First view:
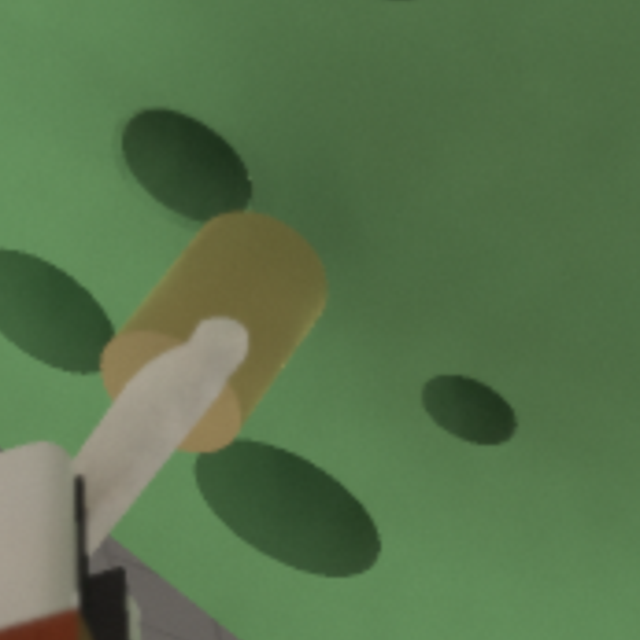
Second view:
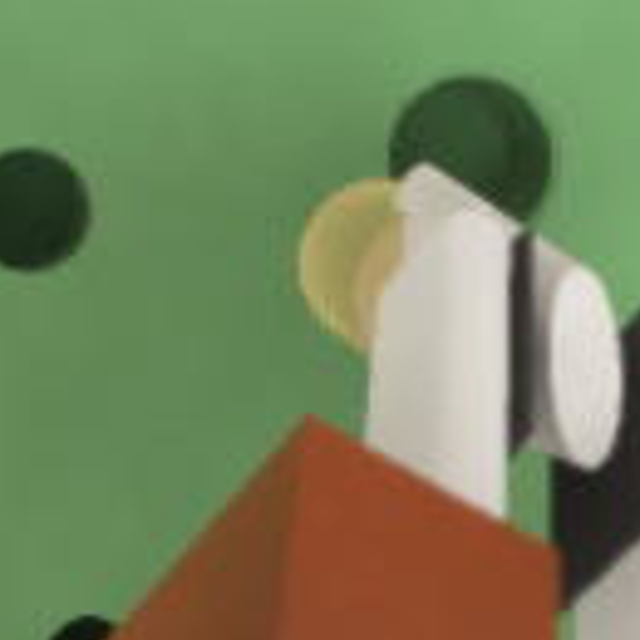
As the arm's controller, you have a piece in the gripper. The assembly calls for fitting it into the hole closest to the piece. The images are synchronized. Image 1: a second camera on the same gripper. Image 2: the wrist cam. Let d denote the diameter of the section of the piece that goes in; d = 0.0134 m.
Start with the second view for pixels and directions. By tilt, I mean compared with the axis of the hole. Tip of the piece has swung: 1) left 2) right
1
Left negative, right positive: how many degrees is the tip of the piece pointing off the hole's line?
-4°
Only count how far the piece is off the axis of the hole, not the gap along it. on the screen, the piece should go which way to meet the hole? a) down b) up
b
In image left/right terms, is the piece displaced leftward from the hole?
Yes
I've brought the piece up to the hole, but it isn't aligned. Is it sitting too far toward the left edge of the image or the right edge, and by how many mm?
The left edge, 10 mm
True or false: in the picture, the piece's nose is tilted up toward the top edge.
True
